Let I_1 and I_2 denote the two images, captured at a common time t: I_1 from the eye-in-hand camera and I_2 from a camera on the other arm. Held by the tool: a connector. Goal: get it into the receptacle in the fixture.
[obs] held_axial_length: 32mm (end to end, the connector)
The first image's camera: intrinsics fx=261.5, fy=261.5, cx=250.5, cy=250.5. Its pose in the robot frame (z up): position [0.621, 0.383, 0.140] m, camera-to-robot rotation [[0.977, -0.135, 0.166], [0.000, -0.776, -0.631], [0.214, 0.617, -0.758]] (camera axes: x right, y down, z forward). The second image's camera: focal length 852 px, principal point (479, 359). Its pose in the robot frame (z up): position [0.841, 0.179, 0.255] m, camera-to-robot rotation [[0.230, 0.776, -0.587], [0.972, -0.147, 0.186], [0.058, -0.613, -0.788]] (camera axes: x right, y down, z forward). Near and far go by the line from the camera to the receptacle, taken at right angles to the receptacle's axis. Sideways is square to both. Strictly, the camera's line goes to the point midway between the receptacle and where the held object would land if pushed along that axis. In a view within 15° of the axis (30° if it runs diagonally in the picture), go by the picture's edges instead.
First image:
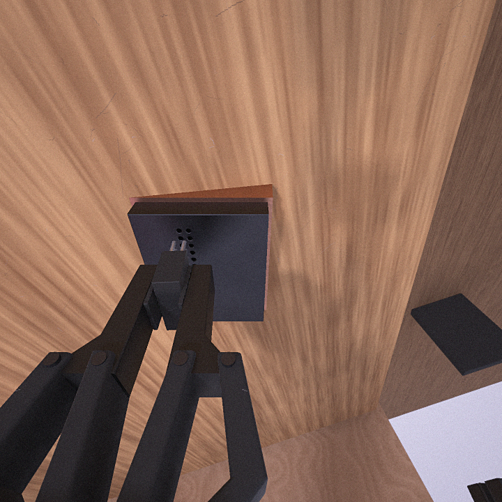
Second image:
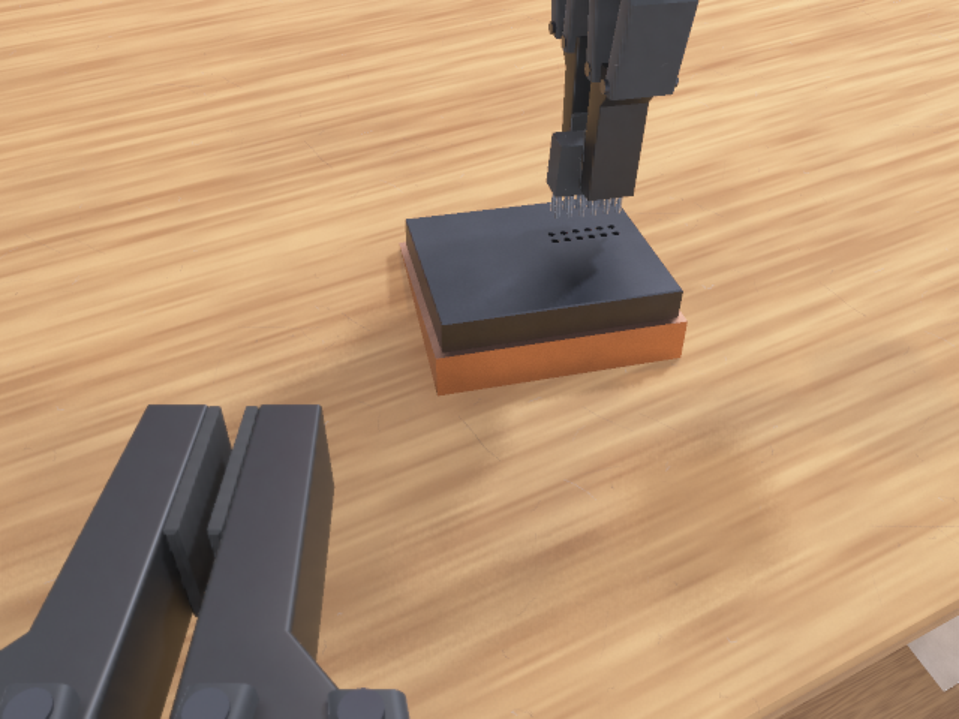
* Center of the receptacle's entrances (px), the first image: (187, 249)
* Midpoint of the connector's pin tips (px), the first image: (183, 261)
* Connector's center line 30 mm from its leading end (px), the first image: (173, 304)
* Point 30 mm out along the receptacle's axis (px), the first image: (175, 288)
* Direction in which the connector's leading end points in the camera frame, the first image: [-0.06, -0.60, 0.79]
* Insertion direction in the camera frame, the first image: [0.00, -0.63, 0.78]
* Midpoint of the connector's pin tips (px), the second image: (585, 211)
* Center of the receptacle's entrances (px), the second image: (583, 233)
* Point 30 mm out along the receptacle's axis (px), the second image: (590, 165)
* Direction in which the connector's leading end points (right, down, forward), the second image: [-0.05, 0.73, 0.68]
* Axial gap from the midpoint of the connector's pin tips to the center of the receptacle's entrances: 10.2 mm
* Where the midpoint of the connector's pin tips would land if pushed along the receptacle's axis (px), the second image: (583, 233)
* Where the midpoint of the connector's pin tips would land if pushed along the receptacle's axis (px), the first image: (186, 249)

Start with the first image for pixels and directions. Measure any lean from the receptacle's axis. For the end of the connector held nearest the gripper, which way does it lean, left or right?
right

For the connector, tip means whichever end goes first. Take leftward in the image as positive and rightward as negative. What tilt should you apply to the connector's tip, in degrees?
-2°

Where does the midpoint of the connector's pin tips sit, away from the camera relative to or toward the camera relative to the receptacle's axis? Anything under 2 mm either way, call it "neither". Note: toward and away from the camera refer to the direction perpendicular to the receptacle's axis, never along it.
neither

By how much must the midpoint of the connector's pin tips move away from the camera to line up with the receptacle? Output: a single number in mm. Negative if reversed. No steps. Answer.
-0.2

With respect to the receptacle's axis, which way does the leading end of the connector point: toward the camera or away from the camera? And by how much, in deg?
Away, 3°

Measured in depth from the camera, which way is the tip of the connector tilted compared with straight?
Away from the camera

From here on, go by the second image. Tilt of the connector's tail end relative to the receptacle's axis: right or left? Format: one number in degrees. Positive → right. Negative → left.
3

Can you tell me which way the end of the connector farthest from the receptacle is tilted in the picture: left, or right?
Right
